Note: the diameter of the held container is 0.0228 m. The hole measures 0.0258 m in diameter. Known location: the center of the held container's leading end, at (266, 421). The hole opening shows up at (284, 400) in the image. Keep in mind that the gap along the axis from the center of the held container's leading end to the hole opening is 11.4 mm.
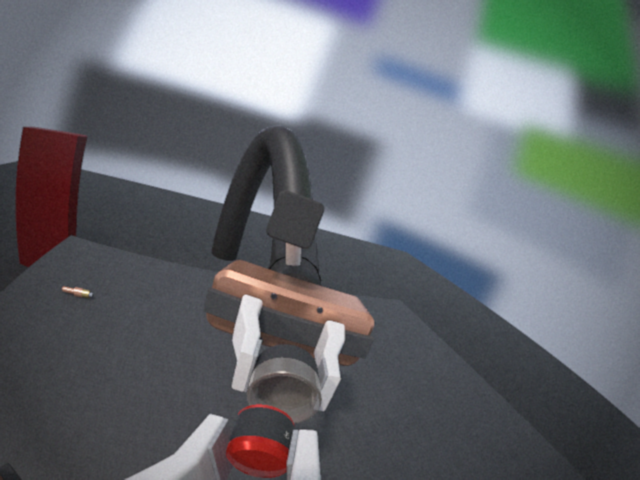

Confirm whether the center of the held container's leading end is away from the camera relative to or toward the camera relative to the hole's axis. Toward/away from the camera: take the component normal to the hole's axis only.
Away

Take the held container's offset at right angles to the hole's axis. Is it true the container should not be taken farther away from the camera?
Yes
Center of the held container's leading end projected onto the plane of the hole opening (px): (268, 403)

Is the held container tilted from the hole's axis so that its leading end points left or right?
Right

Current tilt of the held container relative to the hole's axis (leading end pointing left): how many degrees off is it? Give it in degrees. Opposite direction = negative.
-2
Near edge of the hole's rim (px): (286, 378)
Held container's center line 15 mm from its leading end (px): (260, 448)
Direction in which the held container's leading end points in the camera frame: [-0.04, -0.09, 1.00]
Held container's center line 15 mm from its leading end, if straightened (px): (262, 448)
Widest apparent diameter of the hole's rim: 60 px
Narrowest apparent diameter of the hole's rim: 41 px
